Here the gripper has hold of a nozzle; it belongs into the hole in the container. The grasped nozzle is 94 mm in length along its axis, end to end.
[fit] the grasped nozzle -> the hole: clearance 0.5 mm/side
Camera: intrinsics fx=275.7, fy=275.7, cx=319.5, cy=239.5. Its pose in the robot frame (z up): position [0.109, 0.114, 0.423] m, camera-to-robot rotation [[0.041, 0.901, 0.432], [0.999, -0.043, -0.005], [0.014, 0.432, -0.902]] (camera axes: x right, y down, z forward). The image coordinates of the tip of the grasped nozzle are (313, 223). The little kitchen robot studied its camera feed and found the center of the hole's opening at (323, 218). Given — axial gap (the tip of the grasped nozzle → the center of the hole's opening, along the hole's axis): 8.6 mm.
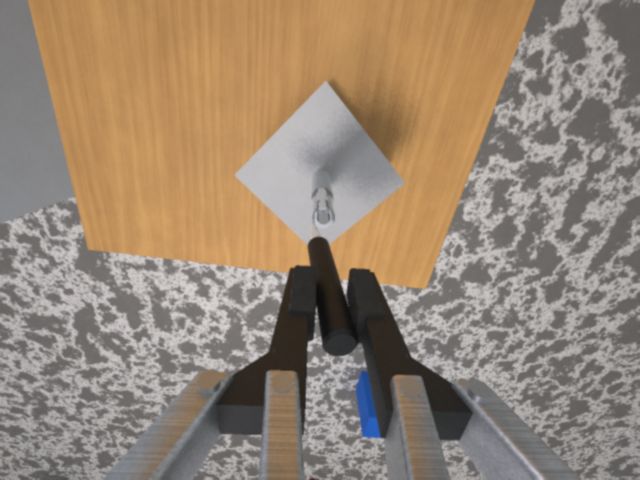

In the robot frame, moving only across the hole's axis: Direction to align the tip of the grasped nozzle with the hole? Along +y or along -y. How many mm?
+y, 7 mm
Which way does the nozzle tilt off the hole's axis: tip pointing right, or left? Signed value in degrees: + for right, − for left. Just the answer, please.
-5
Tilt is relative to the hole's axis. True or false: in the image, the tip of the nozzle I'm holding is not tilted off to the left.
False
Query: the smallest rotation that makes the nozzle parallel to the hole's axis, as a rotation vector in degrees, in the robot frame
[5, -1, 0]
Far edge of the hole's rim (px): (323, 224)
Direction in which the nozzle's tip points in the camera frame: [-0.11, -0.44, 0.89]
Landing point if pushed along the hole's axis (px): (313, 218)
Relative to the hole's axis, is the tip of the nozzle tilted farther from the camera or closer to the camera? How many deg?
Closer, 1°
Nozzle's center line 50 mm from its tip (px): (323, 267)
